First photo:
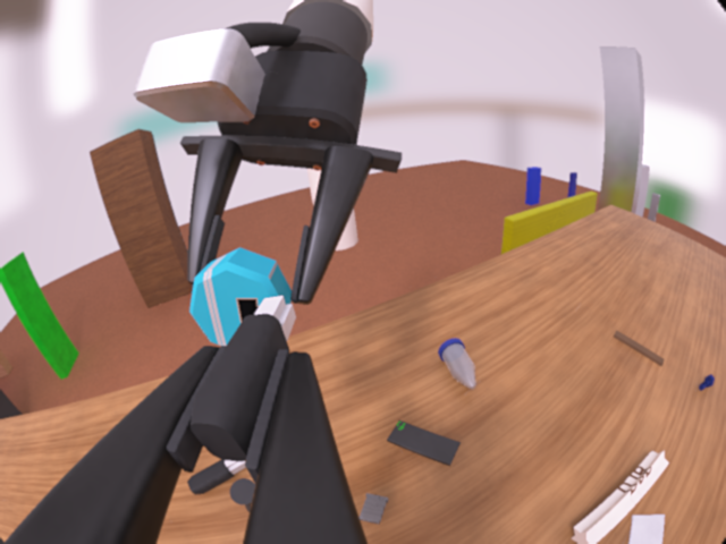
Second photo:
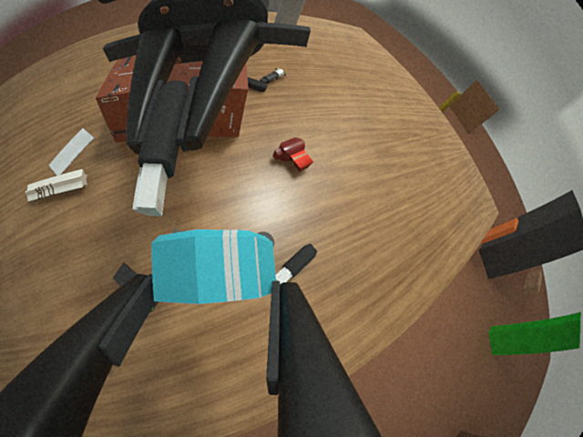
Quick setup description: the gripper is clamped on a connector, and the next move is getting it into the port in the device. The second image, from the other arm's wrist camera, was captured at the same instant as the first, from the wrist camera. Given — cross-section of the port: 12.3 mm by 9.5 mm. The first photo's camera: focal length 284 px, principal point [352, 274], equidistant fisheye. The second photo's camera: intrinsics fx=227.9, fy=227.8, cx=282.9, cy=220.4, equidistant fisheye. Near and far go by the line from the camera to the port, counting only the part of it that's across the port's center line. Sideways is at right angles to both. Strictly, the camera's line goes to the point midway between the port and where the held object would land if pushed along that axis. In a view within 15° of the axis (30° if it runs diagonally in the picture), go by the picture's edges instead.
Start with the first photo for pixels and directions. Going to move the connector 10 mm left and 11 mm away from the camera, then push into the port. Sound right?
Not yet. Tilt the connector's rear end 5° right, pivoting on its tip. Twist it 11° clockwise, as seen from its rear end. Then make that move, and guide it straight in.
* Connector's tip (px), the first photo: [278, 312]
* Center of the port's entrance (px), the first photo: [249, 313]
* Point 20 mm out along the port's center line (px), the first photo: [234, 345]
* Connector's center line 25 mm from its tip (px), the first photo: [256, 358]
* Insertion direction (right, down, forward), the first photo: [-0.08, -0.39, 0.92]
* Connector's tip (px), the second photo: [149, 212]
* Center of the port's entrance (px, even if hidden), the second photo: [192, 240]
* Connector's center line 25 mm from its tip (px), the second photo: [161, 145]
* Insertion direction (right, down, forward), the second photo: [0.09, 0.97, -0.21]
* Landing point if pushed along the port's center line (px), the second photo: [148, 239]
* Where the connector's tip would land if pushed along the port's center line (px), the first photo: [282, 299]
